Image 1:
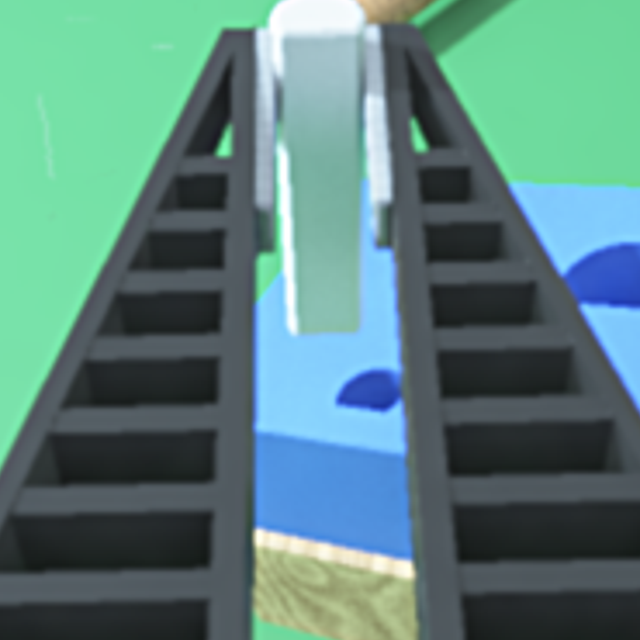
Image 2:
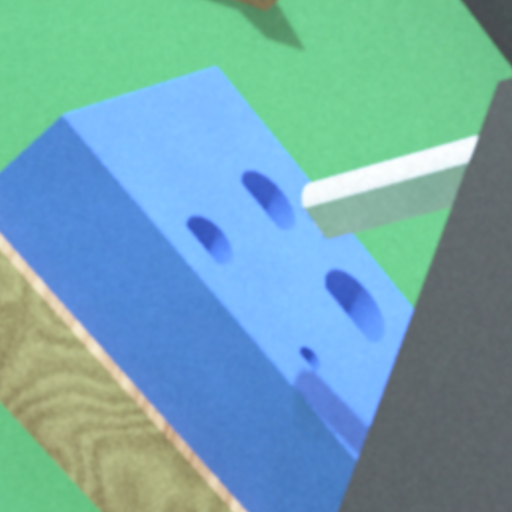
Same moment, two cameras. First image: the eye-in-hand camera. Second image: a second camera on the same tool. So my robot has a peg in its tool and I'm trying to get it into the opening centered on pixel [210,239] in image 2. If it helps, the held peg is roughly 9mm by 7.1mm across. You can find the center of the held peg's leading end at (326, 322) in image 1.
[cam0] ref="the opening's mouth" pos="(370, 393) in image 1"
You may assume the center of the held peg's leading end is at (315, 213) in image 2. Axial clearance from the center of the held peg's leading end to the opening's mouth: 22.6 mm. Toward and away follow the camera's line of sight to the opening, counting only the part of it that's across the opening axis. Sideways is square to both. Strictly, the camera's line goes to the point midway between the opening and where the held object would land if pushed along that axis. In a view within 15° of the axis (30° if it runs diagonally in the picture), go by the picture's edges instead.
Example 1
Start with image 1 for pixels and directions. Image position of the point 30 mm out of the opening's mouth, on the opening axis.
(296, 220)

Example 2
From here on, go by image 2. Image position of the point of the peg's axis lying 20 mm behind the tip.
(435, 180)

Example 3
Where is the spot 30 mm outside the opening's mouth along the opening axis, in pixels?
(340, 135)

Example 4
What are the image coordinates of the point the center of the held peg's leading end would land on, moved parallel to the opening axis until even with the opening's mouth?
(213, 292)

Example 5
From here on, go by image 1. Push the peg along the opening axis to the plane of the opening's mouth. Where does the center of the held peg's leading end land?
(383, 453)

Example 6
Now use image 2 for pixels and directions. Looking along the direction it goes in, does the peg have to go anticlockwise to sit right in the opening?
No

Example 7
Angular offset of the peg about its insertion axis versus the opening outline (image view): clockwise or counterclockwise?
counterclockwise

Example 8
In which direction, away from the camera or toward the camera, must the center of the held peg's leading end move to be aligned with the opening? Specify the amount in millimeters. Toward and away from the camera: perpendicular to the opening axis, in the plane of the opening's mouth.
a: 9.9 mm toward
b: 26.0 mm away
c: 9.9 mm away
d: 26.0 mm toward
c

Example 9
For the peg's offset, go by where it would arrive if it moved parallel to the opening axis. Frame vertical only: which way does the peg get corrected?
Toward the top

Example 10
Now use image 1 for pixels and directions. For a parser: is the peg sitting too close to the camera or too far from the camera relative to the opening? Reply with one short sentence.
It is too close to the camera.

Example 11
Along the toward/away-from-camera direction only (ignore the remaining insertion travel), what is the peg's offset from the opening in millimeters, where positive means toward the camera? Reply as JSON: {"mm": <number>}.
{"mm": 12.0}
